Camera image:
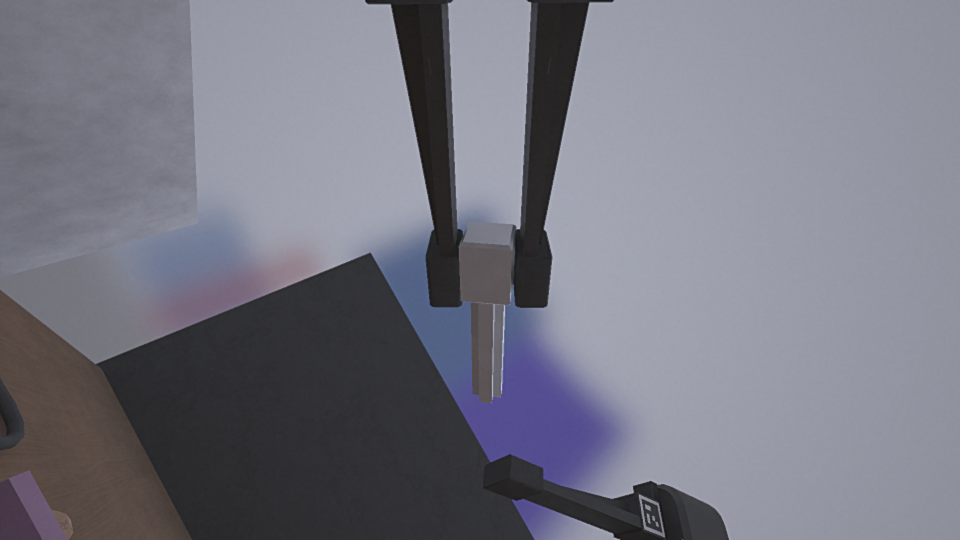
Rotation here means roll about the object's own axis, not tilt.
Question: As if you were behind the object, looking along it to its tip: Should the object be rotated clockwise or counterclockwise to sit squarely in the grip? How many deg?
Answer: counterclockwise, 8°

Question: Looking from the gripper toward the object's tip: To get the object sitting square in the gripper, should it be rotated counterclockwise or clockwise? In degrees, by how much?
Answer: counterclockwise, 8°

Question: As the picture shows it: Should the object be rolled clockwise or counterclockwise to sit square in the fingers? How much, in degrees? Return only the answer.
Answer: counterclockwise, 8°
